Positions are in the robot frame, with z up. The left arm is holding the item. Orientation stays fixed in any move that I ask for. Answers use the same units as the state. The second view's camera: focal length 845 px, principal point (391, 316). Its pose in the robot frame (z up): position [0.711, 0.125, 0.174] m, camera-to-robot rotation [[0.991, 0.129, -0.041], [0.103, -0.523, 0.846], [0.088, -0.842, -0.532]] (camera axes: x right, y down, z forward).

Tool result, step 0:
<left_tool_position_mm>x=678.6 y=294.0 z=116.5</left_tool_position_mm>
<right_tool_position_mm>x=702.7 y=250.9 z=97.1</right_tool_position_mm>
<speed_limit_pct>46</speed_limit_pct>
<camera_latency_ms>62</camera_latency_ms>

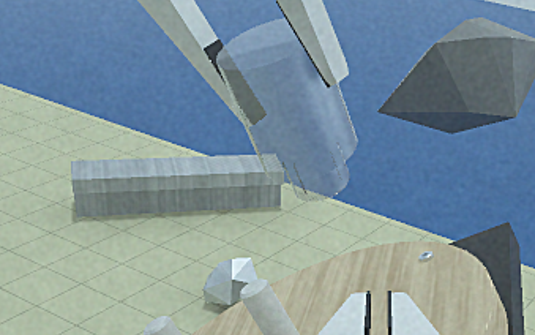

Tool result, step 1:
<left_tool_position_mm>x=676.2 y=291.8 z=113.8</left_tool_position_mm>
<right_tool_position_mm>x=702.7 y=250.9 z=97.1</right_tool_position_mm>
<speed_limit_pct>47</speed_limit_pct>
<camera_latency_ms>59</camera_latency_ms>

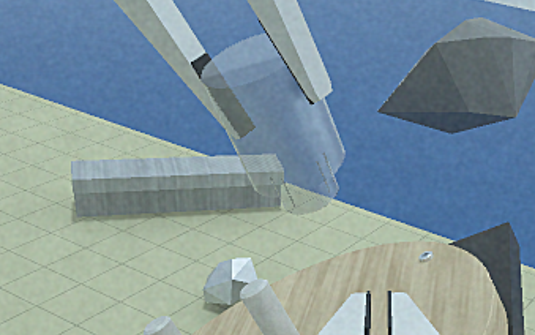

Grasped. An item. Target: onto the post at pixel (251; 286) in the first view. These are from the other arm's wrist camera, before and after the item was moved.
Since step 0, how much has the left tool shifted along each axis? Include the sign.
x=-2.4 y=-2.2 z=-2.7
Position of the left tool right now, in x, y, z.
x=676.2 y=291.8 z=113.8
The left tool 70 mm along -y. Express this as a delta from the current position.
x=0.0 y=-70.0 z=0.0
